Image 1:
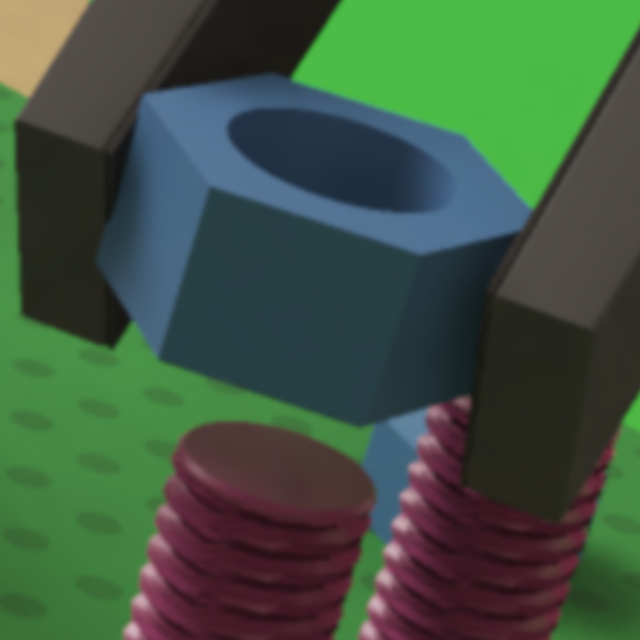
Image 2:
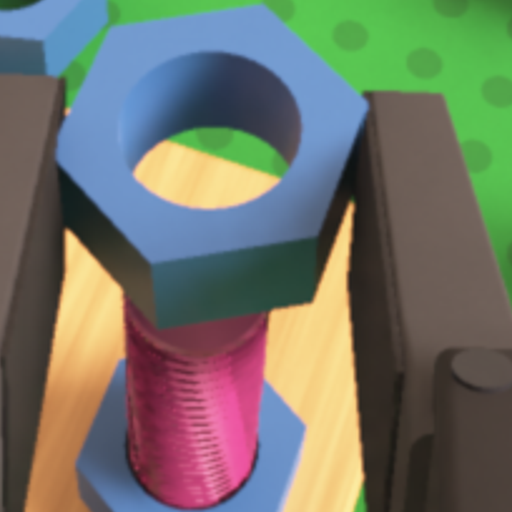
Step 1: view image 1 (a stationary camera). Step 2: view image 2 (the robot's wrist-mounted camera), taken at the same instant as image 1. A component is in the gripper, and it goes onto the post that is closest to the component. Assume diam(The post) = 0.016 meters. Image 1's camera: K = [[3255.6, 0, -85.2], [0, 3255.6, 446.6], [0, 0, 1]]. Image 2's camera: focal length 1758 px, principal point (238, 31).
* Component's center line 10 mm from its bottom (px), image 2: (210, 147)
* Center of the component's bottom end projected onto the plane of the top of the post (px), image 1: (247, 472)
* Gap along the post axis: 12 mm
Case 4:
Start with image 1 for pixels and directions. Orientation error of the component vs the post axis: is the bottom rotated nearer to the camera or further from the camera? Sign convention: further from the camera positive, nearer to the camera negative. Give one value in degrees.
3
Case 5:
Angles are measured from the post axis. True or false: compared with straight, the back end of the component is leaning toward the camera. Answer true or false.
true
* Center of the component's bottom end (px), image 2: (212, 200)
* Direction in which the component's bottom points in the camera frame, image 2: [0.01, 0.57, 0.82]
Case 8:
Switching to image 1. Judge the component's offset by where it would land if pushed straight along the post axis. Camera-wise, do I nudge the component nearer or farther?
farther
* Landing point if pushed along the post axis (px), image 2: (210, 252)
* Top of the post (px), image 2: (197, 284)
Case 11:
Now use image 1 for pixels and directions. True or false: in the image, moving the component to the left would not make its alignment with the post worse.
False
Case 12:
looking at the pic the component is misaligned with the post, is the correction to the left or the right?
to the right
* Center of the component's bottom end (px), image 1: (288, 328)
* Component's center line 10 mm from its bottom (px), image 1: (328, 204)
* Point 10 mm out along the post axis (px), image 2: (198, 241)
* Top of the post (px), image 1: (278, 464)
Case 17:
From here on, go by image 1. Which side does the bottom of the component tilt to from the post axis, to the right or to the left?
Left
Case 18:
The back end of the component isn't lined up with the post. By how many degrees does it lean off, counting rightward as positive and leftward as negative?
+2°
